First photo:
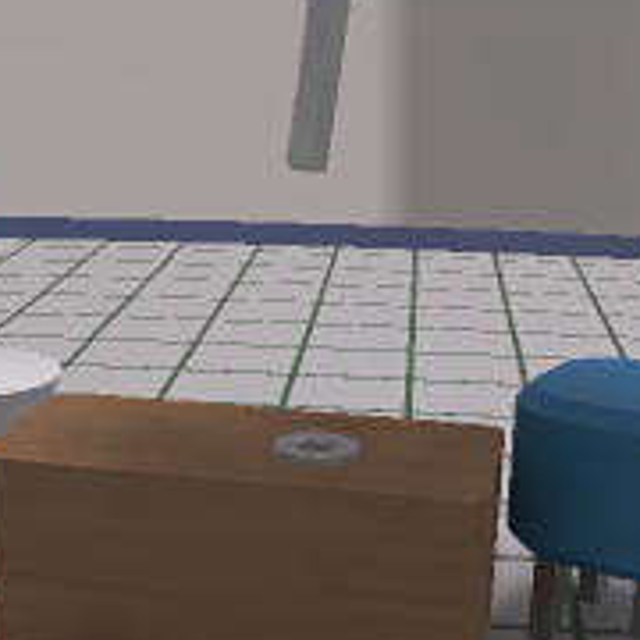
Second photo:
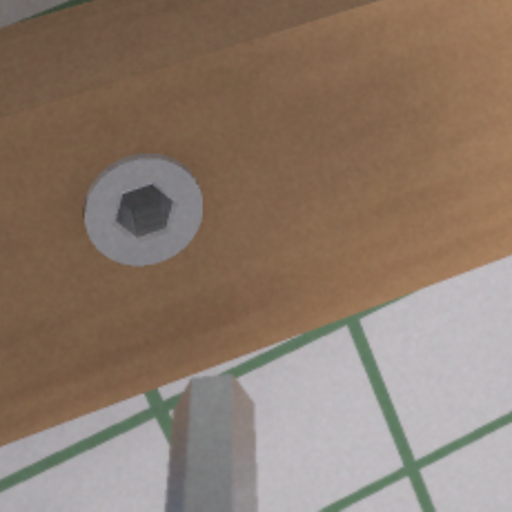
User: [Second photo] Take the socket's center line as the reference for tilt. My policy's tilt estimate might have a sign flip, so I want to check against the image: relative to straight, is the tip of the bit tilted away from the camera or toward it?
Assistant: The tip is tilted away from the camera.
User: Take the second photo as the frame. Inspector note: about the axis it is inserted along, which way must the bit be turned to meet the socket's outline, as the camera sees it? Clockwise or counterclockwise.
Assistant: counterclockwise
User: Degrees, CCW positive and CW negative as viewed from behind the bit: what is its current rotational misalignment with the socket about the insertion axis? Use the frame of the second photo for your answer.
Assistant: -12°
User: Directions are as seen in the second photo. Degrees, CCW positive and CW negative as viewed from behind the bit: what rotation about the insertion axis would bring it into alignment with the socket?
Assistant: 12°
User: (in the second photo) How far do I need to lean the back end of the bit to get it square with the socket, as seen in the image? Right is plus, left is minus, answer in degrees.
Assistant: 9°
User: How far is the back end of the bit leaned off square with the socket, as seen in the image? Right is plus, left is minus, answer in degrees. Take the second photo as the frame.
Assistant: -9°
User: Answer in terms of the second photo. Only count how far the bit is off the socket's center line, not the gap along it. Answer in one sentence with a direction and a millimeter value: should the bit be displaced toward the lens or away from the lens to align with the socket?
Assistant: It should be displaced 3 mm away from the lens.
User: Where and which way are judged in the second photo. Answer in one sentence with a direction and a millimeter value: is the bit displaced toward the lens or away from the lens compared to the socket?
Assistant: It is displaced 3 mm toward the lens.
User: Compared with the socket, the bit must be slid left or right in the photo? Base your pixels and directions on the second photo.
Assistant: Left
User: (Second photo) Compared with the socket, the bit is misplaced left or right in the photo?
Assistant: Right
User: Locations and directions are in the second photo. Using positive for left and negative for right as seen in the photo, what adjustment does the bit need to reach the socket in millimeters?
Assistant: +2 mm
